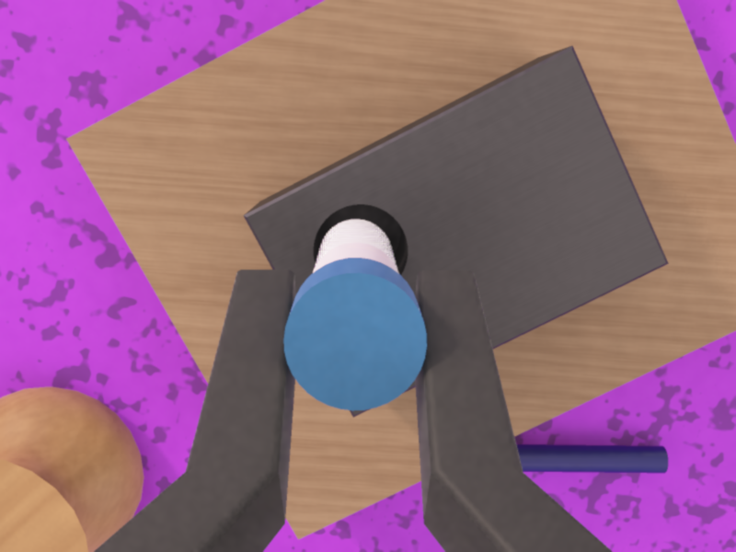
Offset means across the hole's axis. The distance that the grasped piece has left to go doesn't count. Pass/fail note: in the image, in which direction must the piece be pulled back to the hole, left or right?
Right
